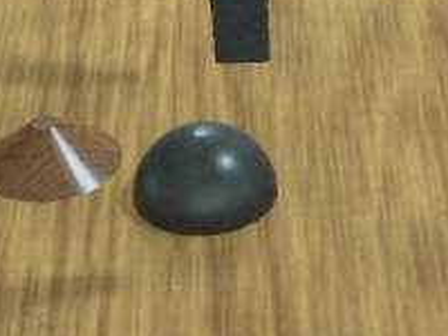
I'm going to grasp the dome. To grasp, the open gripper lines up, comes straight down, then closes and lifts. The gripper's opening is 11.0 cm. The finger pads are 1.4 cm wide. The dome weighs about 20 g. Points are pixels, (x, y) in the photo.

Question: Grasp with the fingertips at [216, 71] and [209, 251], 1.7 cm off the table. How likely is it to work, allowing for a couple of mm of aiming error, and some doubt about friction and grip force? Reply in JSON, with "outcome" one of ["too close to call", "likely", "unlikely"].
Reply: {"outcome": "unlikely"}
